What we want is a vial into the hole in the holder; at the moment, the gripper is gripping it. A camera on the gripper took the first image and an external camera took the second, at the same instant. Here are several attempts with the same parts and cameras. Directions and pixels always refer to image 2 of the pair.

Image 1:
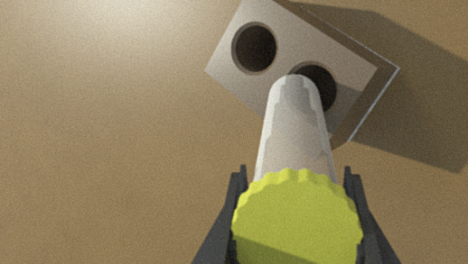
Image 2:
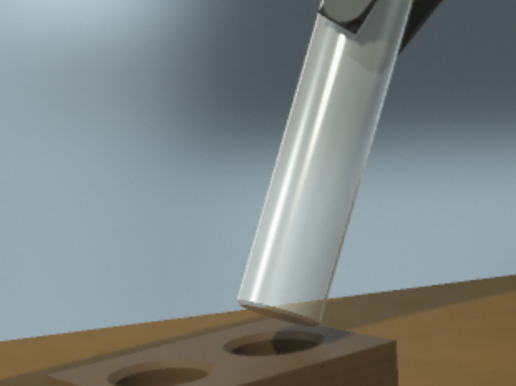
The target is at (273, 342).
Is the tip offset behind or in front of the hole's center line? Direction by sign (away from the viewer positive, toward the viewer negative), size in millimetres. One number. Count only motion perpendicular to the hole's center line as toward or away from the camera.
-6
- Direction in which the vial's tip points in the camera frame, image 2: [-0.27, 0.96, 0.04]

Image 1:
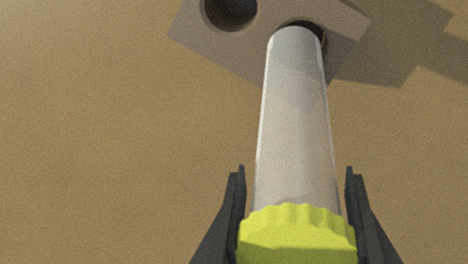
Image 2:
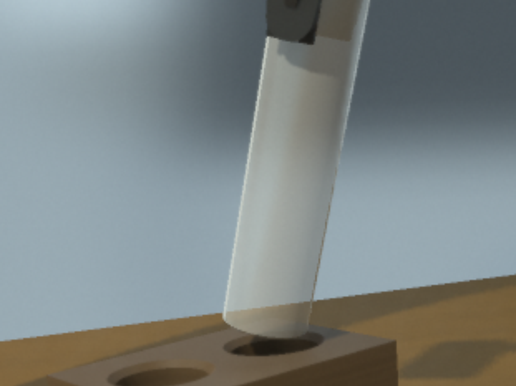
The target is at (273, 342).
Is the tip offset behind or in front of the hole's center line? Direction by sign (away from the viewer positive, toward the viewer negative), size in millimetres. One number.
-3
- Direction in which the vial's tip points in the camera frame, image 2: [-0.15, 0.90, 0.42]

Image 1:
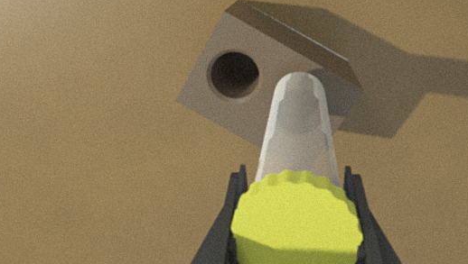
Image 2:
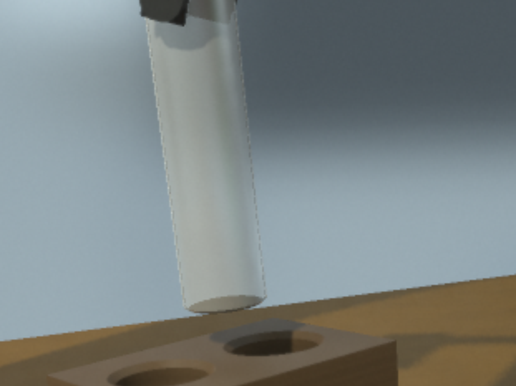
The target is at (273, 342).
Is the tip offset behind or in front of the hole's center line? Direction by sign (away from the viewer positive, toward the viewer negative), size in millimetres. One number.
5
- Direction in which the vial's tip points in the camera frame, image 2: [0.12, 0.93, 0.34]

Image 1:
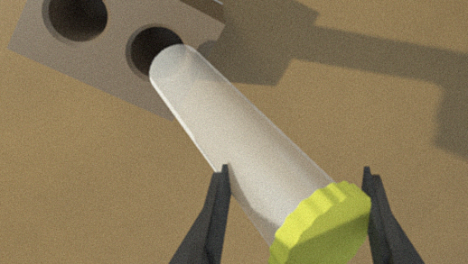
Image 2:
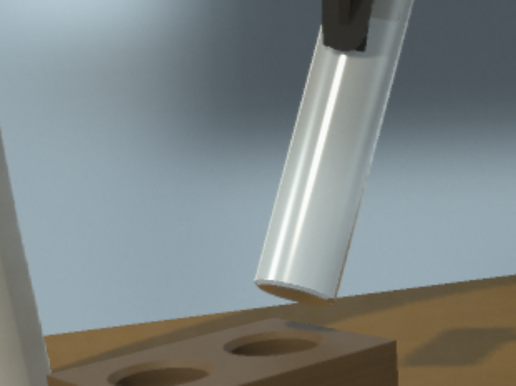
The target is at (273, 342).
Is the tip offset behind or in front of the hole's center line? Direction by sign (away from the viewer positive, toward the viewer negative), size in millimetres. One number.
7
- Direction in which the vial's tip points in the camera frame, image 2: [-0.25, 0.97, -0.01]

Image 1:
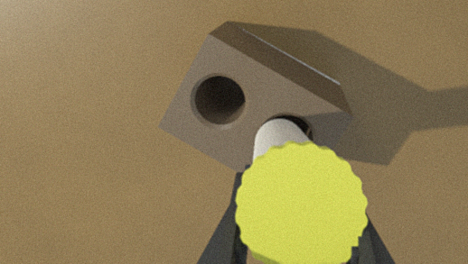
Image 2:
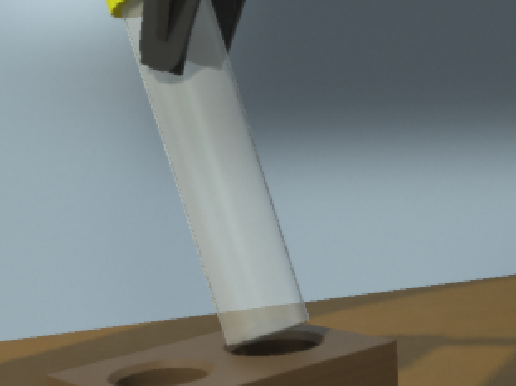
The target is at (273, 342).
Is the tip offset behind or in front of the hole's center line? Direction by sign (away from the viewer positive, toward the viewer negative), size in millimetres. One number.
-4
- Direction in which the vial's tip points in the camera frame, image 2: [0.31, 0.94, 0.13]

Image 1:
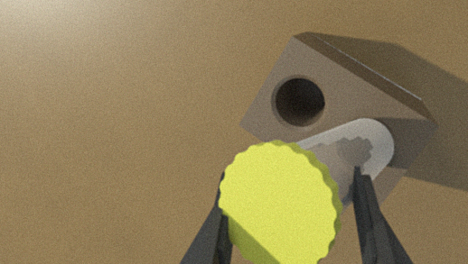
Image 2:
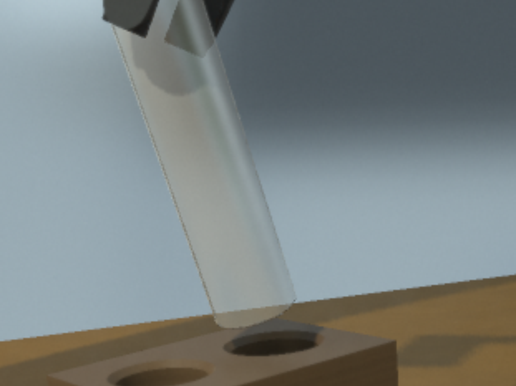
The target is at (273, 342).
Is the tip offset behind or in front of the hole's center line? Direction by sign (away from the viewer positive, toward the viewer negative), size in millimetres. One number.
2
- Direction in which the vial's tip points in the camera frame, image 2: [0.31, 0.84, 0.44]
